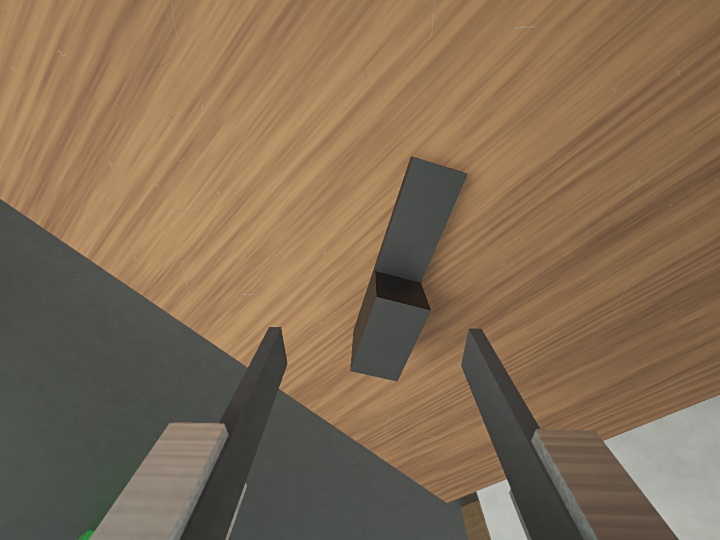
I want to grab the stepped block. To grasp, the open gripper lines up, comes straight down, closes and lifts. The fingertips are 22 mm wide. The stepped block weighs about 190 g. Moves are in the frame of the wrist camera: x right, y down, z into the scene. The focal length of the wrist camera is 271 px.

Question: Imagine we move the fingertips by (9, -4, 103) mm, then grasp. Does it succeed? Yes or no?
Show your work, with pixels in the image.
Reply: Open fingertips: (329, 306) and (426, 306)
Their height above the table: 27 mm
Way in: clear.
The fingers overlap it by 26 mm from their tips.
Width at the pads: 46 mm
Once gripped, the pads press on it about 5° from head-on.
Weight: about 190 g
Center of mass: (391, 302), 1 mm horizontally from the middle of where it's gripped
The pads can hold that.
Answer: Yes

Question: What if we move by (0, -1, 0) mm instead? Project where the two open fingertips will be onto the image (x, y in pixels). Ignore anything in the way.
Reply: (285, 341) and (463, 342)

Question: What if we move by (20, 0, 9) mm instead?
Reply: (330, 339) and (497, 340)

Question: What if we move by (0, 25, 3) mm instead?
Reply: (287, 393) and (460, 396)

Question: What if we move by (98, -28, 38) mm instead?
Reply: (464, 280) and (603, 280)

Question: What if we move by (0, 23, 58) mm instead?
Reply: (308, 354) and (430, 356)

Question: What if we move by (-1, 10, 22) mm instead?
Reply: (294, 352) and (446, 353)

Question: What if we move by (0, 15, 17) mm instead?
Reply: (294, 363) and (451, 365)

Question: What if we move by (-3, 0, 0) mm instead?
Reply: (279, 344) and (458, 345)
